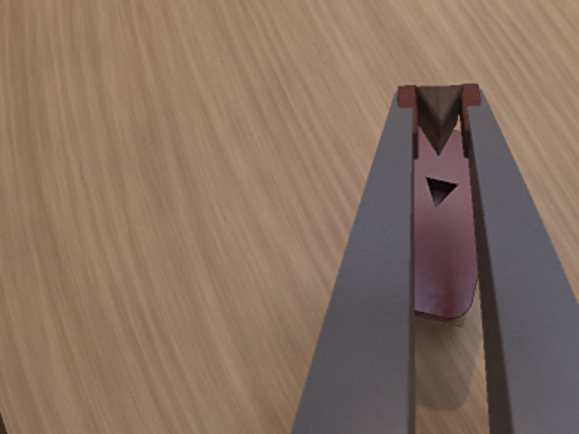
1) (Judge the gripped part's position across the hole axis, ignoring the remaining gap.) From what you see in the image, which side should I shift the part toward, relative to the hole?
The right

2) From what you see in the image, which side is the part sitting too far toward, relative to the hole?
The left

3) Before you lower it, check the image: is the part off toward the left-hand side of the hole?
Yes

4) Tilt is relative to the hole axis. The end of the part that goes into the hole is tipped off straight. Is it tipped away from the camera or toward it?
away

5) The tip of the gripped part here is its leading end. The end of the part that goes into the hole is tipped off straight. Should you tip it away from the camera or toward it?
toward

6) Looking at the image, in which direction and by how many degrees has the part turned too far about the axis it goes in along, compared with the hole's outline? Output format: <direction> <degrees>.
counterclockwise 15
